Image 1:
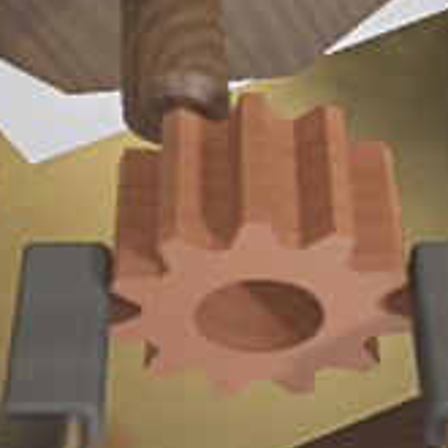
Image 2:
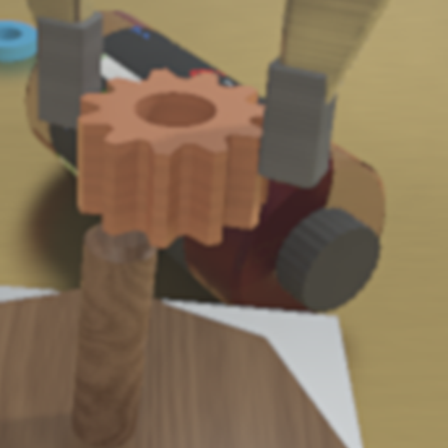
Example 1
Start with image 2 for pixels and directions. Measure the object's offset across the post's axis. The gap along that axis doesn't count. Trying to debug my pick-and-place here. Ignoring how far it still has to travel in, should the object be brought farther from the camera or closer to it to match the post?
Farther

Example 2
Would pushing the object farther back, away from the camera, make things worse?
No

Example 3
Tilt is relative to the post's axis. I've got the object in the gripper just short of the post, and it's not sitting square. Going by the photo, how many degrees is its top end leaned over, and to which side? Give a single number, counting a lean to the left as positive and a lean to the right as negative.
3°

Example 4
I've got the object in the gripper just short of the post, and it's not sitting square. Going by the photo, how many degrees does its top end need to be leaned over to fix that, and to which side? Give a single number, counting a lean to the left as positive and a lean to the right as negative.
-3°

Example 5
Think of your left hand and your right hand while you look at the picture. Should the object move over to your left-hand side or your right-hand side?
It should move over to the left-hand side.

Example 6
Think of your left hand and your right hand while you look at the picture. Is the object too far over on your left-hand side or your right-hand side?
It's too far over on the right-hand side.

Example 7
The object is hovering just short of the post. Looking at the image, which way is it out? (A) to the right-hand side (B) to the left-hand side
A
